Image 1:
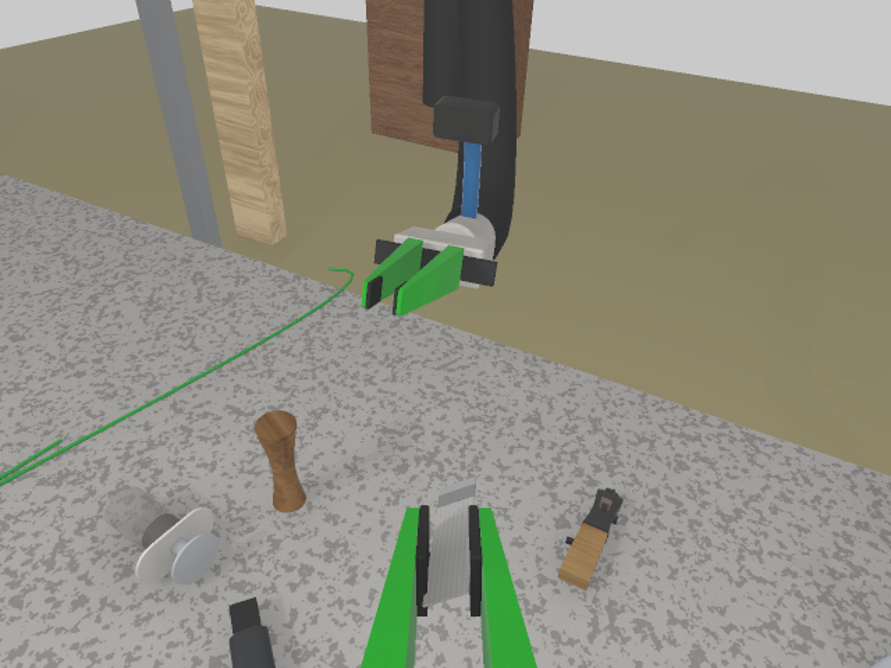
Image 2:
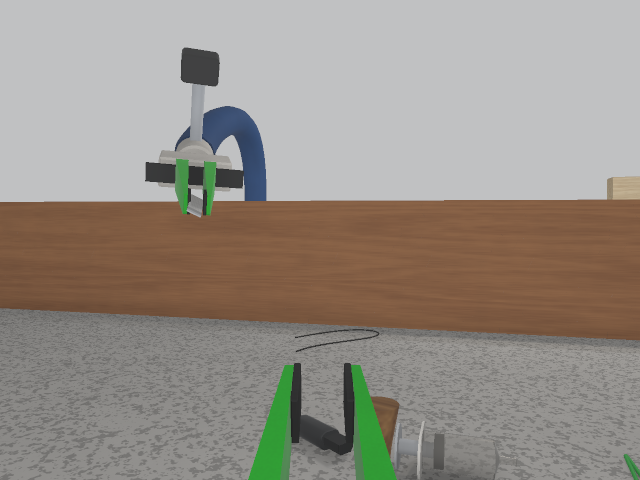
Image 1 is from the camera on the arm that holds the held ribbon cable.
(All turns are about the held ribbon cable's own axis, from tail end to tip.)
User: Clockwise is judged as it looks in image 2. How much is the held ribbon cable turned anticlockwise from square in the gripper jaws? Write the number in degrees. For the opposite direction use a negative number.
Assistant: -23

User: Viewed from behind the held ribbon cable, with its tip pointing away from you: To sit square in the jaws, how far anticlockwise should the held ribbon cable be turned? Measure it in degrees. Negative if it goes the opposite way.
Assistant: -23

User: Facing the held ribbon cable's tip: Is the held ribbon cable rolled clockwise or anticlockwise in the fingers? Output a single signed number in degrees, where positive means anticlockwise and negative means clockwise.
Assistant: -23

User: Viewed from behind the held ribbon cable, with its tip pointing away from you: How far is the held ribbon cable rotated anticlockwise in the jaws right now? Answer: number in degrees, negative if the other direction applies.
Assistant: 23
